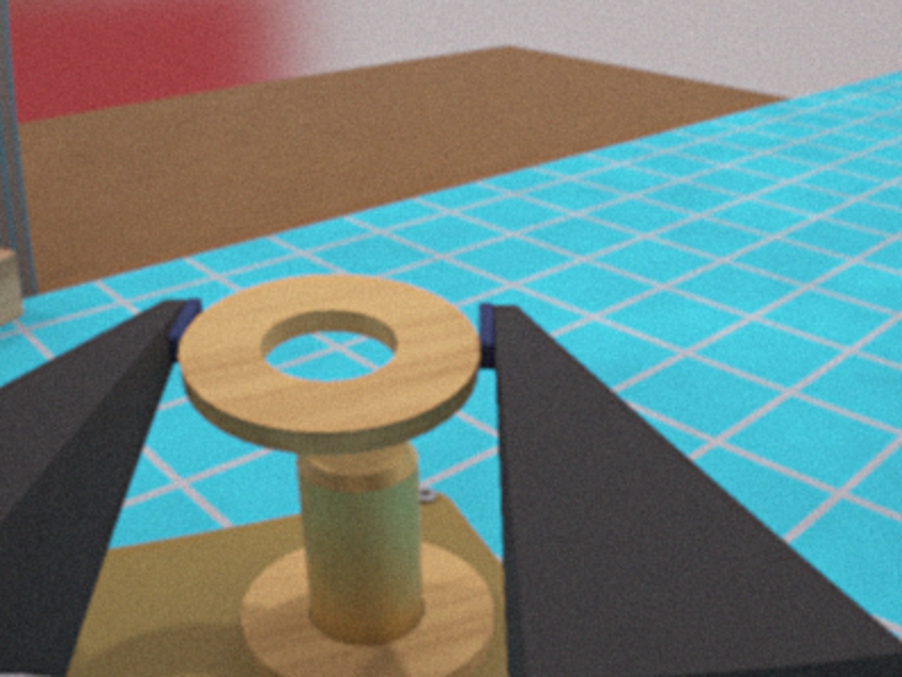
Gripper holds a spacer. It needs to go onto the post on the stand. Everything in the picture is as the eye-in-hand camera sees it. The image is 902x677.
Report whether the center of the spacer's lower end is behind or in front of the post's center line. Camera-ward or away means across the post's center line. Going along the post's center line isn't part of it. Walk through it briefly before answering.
Bottom at (330, 366), post at (356, 448)
Gap along the axis ≈ 18.0 mm
Pushed straight on, it lands at (336, 463)
Its miss has a component of 14.1 px toward the viewer
Scale that way ≈ 3.15 px/mm
Offset = 14.1 / 3.15 = 4.5 mm
So: in front
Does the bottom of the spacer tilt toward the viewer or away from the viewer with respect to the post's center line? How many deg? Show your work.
Bottom at (330, 366)
10 mm back along its center line: (327, 311)
If it were straight, that would be at (326, 308)
The difference has a component of 2.6 px toward the viewer
At about 2.64 px/mm, that's 2.6 / 2.64 = 1.0 mm
Its rear end leans asin(1.0 / 10) = 6° that way, so its bottom points away from the viewer
So: 6° away
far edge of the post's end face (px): (354, 424)
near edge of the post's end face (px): (358, 475)
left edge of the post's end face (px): (306, 451)
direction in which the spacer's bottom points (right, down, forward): [-0.05, 0.93, 0.36]
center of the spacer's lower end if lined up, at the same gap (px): (351, 353)
